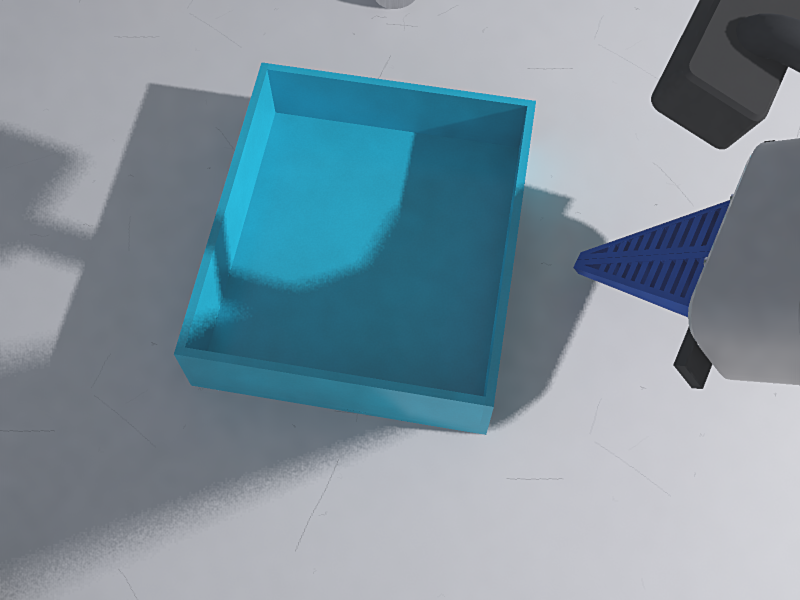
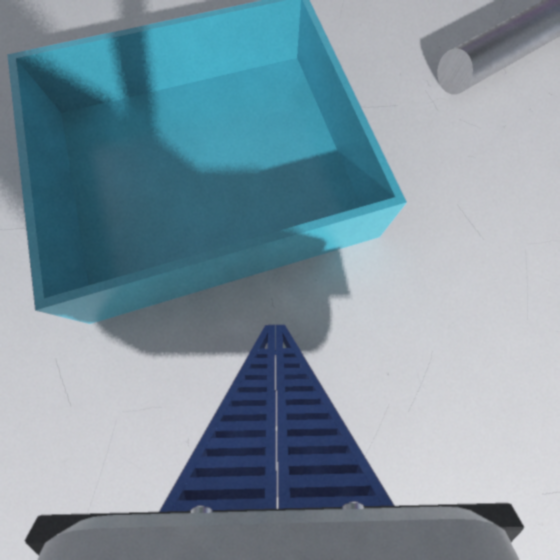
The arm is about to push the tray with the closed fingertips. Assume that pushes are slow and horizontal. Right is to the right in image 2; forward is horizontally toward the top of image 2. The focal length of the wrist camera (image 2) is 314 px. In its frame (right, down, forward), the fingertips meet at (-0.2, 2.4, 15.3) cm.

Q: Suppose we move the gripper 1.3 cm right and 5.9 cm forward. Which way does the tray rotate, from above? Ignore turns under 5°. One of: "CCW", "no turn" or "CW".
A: CCW

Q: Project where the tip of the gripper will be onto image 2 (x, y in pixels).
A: (299, 218)

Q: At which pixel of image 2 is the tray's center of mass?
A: (205, 158)

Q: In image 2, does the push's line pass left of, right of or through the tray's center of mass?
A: Right of it
